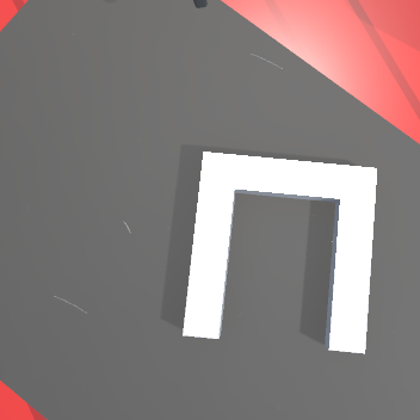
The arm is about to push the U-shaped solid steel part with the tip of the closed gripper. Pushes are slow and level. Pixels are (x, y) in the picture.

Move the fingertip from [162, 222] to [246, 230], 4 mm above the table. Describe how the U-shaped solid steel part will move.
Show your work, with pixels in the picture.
In the picture, it goes mostly right.
The center of mass is at [282, 234].
The push's line passes through the center of mass.
Pushing right, through the center of mass, slides it with almost no turn.
Answer: It slides along with almost no turn.
